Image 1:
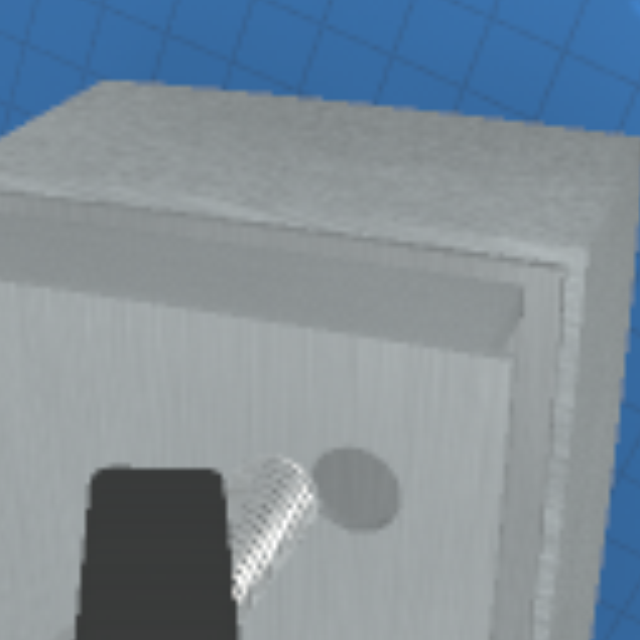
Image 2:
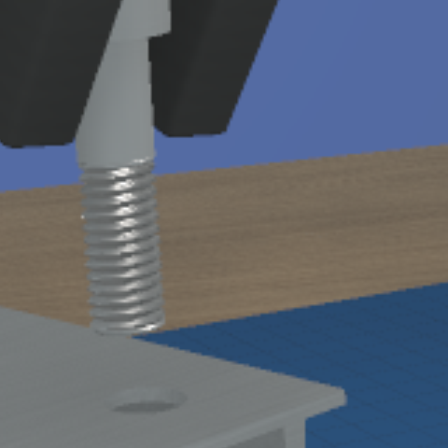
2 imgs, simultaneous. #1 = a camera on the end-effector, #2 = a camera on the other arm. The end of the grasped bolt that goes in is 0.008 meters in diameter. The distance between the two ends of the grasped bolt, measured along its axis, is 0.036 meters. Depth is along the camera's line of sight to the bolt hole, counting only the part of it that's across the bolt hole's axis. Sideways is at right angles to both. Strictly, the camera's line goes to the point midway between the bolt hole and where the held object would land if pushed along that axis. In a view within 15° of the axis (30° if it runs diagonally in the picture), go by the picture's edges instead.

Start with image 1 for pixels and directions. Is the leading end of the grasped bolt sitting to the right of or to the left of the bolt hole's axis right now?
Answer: Left
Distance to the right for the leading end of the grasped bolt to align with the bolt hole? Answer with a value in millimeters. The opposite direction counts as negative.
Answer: 5
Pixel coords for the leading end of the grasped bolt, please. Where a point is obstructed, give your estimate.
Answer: [278, 492]
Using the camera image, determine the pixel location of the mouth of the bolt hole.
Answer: [354, 490]
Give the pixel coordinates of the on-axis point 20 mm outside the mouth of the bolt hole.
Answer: [270, 613]
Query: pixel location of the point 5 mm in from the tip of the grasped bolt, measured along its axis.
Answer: [255, 522]
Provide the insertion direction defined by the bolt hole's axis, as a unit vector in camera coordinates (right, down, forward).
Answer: [0.43, -0.44, 0.79]
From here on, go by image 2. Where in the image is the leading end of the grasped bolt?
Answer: [128, 326]
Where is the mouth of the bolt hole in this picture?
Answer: [145, 400]
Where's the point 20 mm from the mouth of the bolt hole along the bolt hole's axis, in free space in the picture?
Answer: [134, 206]
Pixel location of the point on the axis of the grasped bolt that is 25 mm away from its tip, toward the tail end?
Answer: [110, 83]
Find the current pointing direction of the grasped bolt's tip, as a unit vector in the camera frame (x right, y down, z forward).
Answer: [0.11, 0.94, 0.31]
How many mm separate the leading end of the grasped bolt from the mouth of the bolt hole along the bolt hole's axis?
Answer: 7 mm
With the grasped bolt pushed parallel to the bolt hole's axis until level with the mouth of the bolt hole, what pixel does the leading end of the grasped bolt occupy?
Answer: [131, 386]
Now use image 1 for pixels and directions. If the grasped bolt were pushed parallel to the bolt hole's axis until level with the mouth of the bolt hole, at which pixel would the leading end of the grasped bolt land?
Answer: [305, 457]
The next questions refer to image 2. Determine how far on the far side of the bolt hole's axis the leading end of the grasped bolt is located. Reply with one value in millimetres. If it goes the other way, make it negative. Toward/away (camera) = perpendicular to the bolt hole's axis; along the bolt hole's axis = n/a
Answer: 5
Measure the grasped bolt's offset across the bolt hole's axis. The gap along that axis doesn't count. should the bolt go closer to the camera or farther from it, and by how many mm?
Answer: closer to the camera, 5 mm
